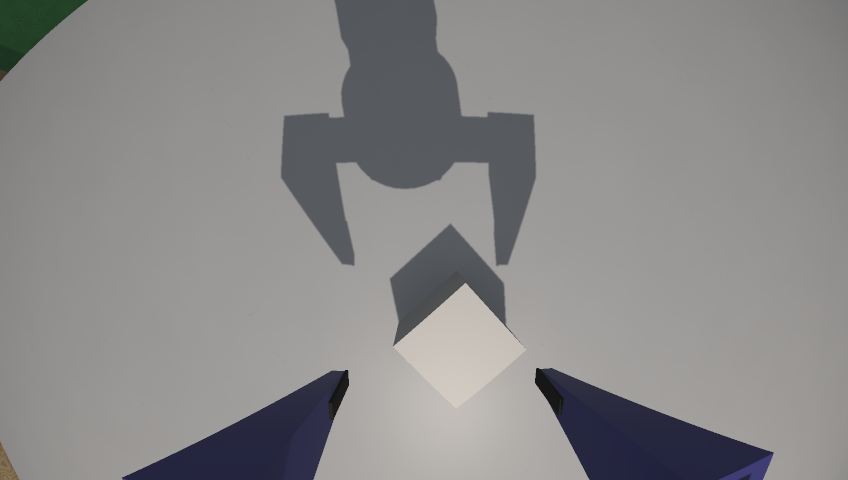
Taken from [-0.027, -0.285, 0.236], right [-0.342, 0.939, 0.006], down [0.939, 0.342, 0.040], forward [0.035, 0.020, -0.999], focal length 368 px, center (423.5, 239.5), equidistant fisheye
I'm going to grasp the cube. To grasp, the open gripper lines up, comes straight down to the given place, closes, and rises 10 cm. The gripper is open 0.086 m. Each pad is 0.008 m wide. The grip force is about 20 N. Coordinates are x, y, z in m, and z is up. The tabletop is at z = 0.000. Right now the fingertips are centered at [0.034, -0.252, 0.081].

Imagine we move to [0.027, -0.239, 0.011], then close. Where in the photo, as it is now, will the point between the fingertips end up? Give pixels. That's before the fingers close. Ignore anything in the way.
[461, 331]

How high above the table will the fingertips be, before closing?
0.011 m

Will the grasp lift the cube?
Yes

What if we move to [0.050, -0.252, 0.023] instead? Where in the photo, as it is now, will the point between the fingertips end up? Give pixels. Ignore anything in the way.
[428, 364]

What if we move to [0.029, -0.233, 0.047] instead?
[475, 356]

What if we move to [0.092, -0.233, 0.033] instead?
[435, 434]

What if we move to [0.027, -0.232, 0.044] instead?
[478, 352]

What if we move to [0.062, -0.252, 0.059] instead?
[422, 406]

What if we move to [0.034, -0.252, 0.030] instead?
[438, 344]

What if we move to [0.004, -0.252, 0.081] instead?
[467, 319]
